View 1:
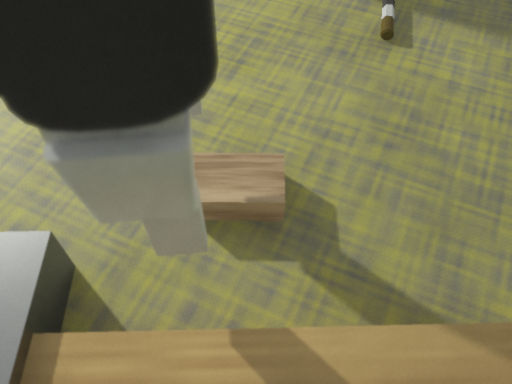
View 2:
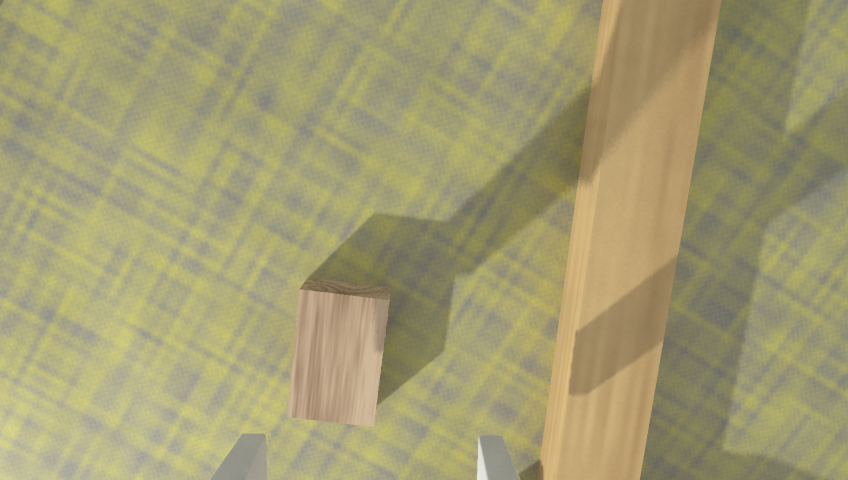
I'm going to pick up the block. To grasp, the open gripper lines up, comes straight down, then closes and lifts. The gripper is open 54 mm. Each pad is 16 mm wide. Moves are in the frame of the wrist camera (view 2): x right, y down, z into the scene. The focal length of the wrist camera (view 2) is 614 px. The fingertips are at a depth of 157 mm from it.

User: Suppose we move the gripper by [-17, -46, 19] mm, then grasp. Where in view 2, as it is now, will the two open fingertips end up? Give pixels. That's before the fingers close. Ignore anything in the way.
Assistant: [225, 279] and [413, 281]

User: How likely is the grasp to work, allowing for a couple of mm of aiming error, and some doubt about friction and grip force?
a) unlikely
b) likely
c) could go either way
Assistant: b

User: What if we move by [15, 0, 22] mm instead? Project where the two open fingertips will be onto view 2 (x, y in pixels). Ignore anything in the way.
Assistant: [338, 435] and [522, 437]
